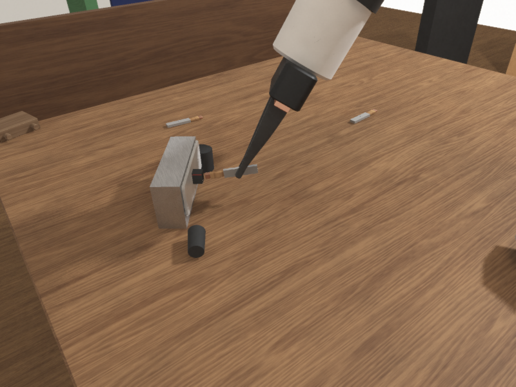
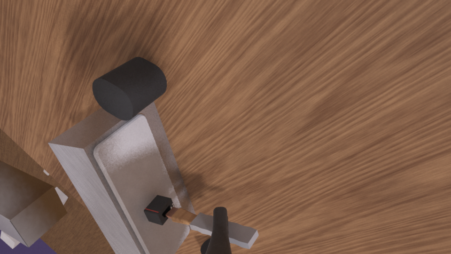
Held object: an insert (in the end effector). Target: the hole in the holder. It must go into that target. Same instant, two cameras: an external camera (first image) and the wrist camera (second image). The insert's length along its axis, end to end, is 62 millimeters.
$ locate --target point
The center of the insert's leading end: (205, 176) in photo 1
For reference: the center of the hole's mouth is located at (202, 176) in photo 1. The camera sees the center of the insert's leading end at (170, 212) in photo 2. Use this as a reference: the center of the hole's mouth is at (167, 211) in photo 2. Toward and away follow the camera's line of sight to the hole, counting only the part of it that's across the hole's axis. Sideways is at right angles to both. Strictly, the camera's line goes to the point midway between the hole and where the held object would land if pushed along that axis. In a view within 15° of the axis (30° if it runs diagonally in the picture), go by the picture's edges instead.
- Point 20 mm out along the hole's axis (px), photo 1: (219, 176)
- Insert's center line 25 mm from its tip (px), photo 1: (226, 173)
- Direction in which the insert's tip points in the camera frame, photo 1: [-0.99, 0.14, 0.02]
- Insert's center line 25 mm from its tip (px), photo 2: (199, 221)
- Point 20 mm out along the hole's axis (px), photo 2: (192, 218)
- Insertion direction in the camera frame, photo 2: [-0.86, -0.07, 0.51]
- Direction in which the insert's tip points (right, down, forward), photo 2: [-0.79, -0.05, 0.62]
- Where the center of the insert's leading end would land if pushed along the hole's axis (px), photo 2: (166, 211)
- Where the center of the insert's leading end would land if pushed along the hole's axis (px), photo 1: (202, 176)
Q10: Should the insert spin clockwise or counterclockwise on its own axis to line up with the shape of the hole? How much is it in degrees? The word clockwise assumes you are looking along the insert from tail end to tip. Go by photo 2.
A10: Can't tell exactly from this view: probably between 24° clockwise and 8° counterclockwise. I'd look again from closer, or from another side.
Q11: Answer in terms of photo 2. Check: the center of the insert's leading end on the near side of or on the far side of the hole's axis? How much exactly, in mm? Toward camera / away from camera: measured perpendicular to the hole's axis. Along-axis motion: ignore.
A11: 0 mm
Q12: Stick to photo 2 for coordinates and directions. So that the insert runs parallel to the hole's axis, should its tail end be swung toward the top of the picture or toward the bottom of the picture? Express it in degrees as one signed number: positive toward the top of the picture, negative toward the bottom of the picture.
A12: 2
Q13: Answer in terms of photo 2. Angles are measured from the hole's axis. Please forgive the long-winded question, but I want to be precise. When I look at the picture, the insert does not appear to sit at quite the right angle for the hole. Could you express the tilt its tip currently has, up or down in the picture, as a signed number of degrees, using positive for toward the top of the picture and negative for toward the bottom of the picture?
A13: +2°
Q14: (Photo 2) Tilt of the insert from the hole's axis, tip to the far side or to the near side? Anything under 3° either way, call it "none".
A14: Far side
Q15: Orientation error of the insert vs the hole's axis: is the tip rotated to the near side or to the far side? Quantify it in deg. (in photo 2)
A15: Far side, 8°
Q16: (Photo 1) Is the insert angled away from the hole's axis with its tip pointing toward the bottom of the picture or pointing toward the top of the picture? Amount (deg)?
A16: Down, 8°
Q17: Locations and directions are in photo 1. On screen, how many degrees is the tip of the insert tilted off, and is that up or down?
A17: 8°, down
